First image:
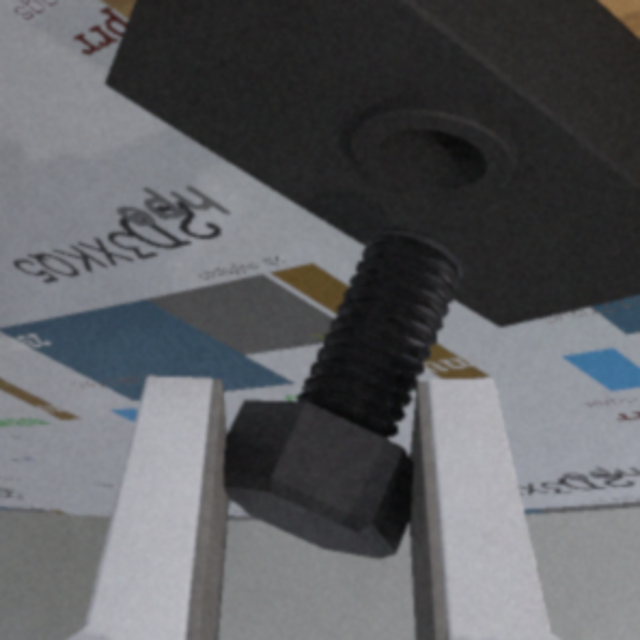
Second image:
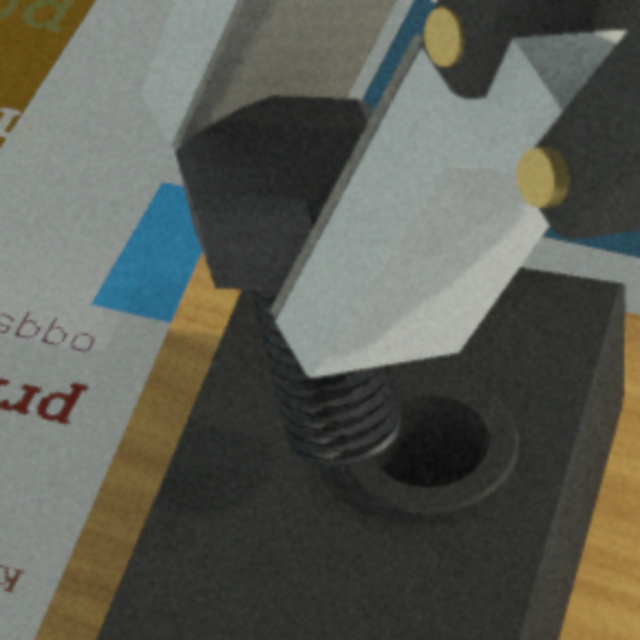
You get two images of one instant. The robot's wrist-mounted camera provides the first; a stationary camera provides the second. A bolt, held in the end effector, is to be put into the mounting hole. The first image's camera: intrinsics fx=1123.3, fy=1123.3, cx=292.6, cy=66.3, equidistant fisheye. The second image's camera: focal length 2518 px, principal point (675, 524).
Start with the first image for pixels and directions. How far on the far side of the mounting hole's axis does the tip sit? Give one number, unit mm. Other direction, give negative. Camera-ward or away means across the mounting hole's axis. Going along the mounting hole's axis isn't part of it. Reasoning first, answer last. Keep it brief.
The first image: tip at (417, 253), mounting hole at (432, 160)
The second image: tip at (344, 431), mounting hole at (429, 441)
Let g be the gap along the axis, d the offset away from the first image's camera, and s the offset to the right in the first image
s ≈ 0.2 mm
In the first image it looks 11.0 mm out along the axis: 0.85 g + 0.52 d = 11.0
In the second image it looks -8.4 mm across the axis (right is positive): -0.91 d + 0.41 s = -8.4
Solving: g = 7.2 mm, d = 9.3 mm
Final answer: 9.3

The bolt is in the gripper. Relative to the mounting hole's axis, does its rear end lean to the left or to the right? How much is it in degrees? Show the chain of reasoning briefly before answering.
Tip at (417, 253)
30 mm back along its center line: (315, 487)
If it were straight, that would be at (369, 503)
The difference has a component of 56.6 px to the left
At about 9.54 px/mm, that's 56.6 / 9.54 = 5.9 mm
Its rear end leans asin(5.9 / 30) = 11° that way, so its tip points to the right
Final answer: 11 deg left
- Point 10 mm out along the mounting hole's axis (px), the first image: (418, 238)
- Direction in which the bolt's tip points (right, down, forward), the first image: [0.40, -0.75, 0.53]
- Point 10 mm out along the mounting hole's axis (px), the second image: (424, 377)
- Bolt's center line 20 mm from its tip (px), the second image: (309, 271)
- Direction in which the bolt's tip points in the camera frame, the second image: [0.08, 0.74, 0.67]
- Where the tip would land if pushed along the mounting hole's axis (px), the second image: (349, 477)
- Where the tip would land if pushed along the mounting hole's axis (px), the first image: (426, 200)
